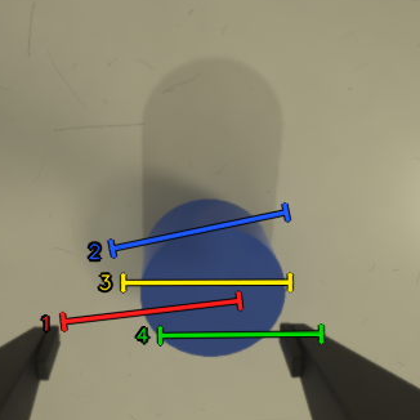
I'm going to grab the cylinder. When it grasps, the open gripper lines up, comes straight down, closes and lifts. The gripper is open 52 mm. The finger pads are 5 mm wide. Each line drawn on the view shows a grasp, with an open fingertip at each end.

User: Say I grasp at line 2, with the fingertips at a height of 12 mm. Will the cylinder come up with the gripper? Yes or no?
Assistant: No
